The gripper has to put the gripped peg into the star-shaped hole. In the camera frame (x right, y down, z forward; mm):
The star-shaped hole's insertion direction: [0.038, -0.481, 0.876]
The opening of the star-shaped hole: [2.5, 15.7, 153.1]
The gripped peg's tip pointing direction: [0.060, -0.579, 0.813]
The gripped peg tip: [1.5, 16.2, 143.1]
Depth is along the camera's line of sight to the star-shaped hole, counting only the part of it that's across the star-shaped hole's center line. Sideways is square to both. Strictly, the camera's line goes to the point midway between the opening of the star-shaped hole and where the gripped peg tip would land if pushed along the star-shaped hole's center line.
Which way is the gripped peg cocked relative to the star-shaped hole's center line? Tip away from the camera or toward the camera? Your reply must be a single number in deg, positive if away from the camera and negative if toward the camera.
-7

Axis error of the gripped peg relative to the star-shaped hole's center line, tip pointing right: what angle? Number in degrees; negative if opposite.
1

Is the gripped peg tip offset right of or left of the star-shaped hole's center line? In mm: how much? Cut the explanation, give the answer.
Left, 0.8 mm

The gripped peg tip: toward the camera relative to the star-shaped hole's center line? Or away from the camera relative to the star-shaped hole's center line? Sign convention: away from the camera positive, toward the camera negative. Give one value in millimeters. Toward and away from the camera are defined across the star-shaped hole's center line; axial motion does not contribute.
-4.3
